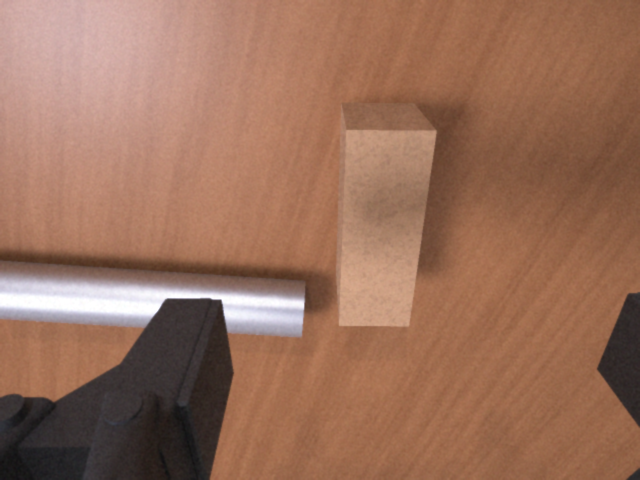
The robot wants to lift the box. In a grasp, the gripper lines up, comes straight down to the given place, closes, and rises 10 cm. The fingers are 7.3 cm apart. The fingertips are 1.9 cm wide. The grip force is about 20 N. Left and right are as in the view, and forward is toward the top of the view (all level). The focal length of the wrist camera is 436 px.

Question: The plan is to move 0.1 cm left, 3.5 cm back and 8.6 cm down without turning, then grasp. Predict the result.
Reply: It's held firmly, and lifts cleanly.

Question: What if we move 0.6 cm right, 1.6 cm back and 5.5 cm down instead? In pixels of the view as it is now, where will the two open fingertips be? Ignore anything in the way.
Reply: (284, 256) and (514, 253)

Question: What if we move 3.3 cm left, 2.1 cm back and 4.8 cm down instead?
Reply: (156, 281) and (390, 278)

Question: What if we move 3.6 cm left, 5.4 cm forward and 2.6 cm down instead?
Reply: (24, 13) and (425, 5)
